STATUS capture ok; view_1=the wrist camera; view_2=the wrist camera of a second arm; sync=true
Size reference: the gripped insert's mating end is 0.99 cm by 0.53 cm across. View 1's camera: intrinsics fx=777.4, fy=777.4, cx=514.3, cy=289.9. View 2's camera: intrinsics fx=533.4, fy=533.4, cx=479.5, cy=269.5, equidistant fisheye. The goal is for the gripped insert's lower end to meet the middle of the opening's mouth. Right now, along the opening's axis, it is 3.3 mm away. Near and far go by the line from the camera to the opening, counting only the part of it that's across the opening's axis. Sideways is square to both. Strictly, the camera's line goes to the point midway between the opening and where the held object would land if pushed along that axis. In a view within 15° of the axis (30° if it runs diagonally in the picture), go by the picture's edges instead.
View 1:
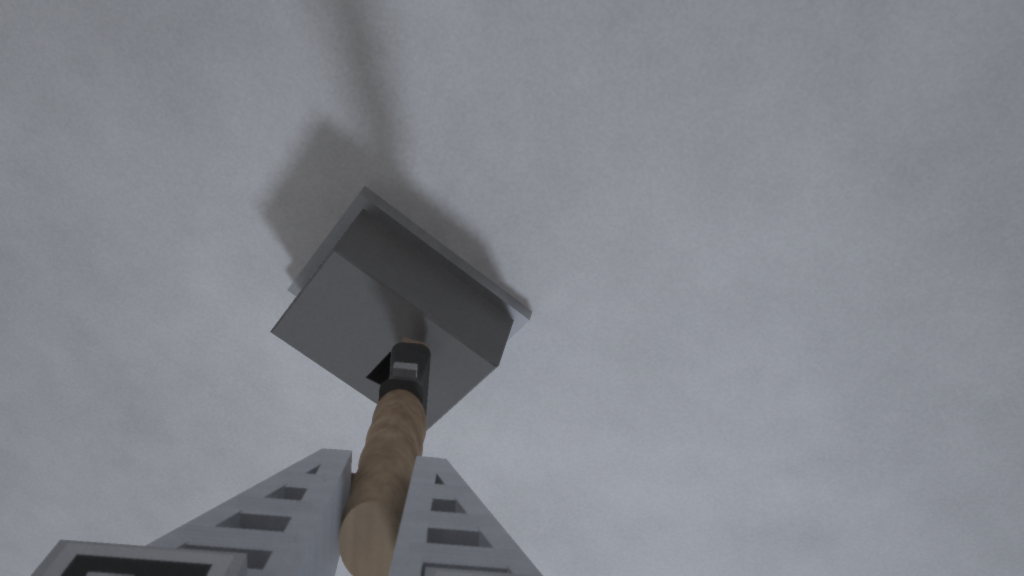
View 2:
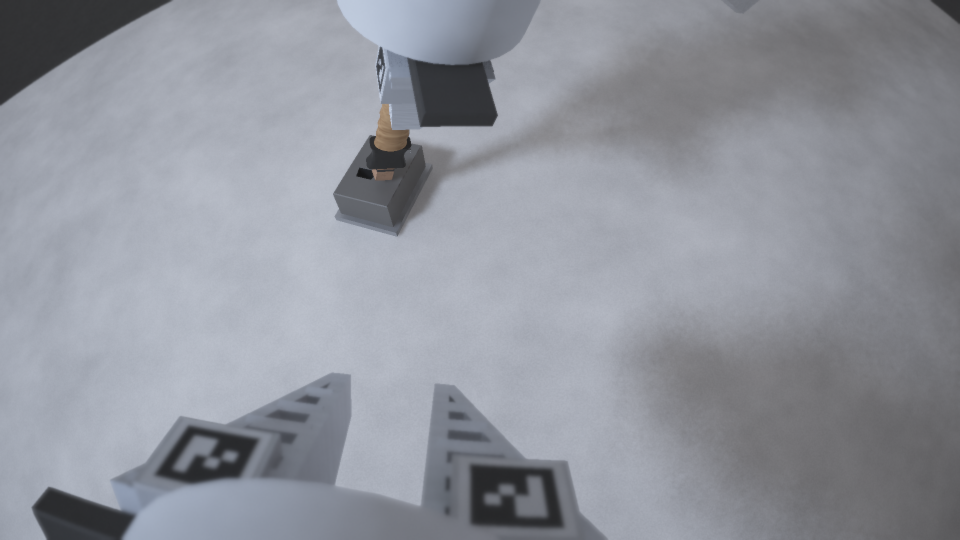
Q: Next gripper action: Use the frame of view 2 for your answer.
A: Swing the gripped insert's rear end 15 degrees left and 13 degrees farther from the camera, pivoting on its leading end. Roll it 33 degrees clockwise, as seen from its rear end. Shift the gripped insert 7.4 mm left and 7.7 mm farther from the camera. Then push it straight in.
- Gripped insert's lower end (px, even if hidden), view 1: (415, 359)
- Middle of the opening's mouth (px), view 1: (388, 372)
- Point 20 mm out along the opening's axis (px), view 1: (354, 439)
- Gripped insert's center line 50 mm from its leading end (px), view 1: (379, 508)
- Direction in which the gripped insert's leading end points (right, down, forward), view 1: [-0.02, -0.34, 0.94]
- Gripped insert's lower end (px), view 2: (382, 175)
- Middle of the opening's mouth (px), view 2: (366, 173)
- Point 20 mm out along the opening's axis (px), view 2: (357, 145)
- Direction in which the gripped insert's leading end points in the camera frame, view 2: [-0.27, 0.38, 0.88]
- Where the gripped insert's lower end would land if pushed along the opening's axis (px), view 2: (384, 180)
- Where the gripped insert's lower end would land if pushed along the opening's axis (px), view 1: (419, 349)
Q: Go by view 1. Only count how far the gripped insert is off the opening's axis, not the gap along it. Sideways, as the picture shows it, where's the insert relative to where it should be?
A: Too far right
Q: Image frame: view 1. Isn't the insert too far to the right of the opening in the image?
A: Yes
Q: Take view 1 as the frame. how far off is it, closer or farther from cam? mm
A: closer, 10.0 mm
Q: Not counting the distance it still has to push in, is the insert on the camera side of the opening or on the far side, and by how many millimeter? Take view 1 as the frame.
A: On the camera side, 10.0 mm.
